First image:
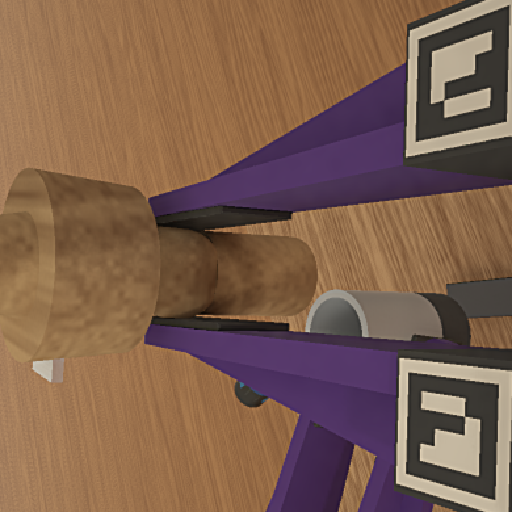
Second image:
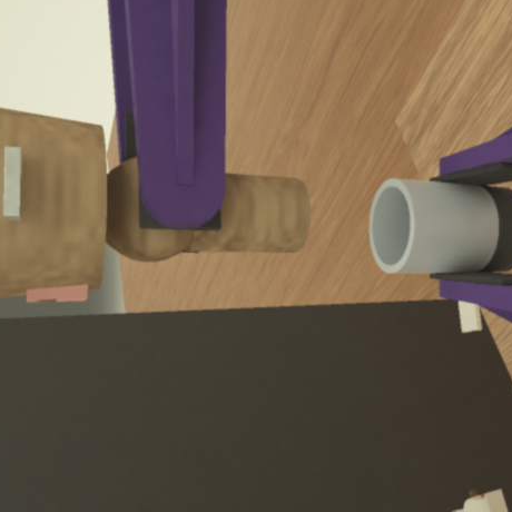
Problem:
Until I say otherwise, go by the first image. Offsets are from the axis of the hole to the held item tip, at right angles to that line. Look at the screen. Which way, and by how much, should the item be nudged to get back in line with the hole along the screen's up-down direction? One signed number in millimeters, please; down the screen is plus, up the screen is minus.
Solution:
+14 mm

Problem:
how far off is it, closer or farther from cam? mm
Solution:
closer, 6 mm

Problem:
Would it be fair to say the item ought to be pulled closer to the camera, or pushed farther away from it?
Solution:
pushed

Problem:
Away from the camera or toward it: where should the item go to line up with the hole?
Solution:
Away from it
